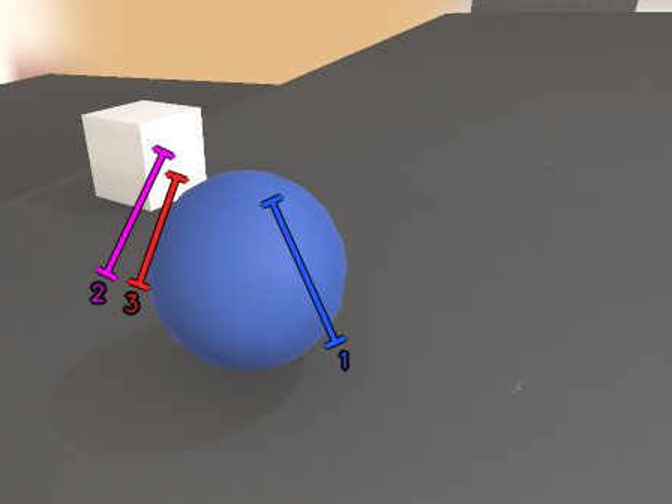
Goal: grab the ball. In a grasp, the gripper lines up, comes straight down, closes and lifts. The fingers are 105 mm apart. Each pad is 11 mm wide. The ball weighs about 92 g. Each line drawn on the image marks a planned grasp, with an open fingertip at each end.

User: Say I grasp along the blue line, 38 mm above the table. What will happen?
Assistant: It's held firmly, and lifts cleanly.
